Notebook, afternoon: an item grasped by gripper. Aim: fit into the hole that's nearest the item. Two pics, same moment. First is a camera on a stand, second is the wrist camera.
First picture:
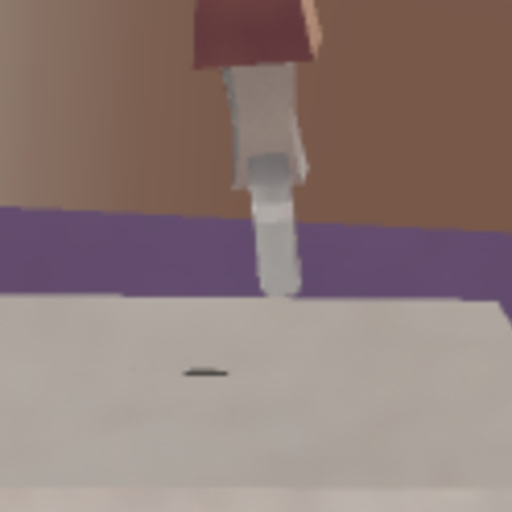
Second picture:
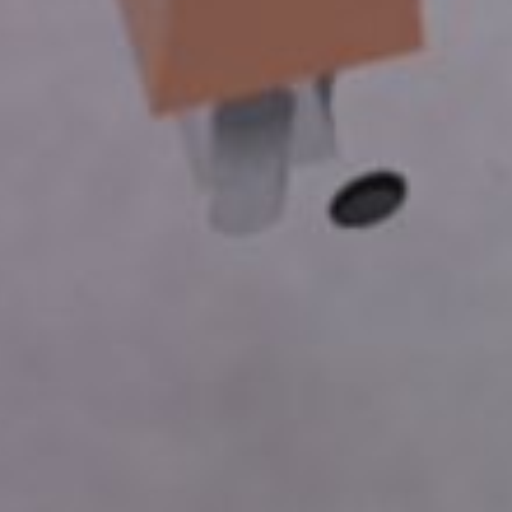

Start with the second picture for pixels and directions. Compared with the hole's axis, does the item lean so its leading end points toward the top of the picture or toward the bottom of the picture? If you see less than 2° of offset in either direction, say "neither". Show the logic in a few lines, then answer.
Leading end at (246, 221)
30 mm back along its center line: (259, 26)
If it were straight, that would be at (222, 120)
The difference has a component of 95.3 px toward the top of the picture
At about 16.71 px/mm, that's 95.3 / 16.71 = 5.7 mm
Its top leans asin(5.7 / 30) = 11° that way, so its leading end points toward the bottom of the picture
=> Down

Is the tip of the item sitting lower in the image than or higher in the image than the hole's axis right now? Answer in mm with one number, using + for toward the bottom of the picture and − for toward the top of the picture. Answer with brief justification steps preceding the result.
Leading end at (246, 221), hole at (368, 199)
Gap along the axis ≈ 10.8 mm
Pushed straight in, it lands at (253, 248)
Its miss has a component of 47.0 px toward the bottom of the picture
Scale that way ≈ 12.84 px/mm
Offset = 47.0 / 12.84 = 3.7 mm
=> 3.7

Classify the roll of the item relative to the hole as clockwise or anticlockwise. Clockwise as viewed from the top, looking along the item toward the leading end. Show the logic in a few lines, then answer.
Across its leading end, its midline runs from (218, 228) to (275, 213)
Matched to the hole, that would run from (220, 232) to (273, 209)
So it's rolled about 10° clockwise
=> Clockwise

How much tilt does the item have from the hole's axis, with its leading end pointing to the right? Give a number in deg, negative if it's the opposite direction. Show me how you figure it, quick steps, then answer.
Leading end at (246, 221)
30 mm back along its center line: (259, 26)
If it were straight, that would be at (222, 120)
The difference has a component of 37.3 px to the right
At about 17.18 px/mm, that's 37.3 / 17.18 = 2.2 mm
Its top leans asin(2.2 / 30) = 4° that way, so its leading end points to the left
=> -4

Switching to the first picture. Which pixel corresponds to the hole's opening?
(205, 373)

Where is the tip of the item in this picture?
(281, 293)

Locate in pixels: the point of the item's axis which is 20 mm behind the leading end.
(267, 150)

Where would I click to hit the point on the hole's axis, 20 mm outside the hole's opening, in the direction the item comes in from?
(212, 223)

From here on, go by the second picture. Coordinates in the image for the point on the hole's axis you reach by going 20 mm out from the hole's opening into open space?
(370, 139)

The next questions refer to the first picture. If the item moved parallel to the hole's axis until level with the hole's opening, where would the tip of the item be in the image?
(277, 374)

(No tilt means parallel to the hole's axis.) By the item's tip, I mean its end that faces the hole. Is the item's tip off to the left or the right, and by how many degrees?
The right, 8°

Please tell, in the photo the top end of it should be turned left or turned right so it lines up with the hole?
right
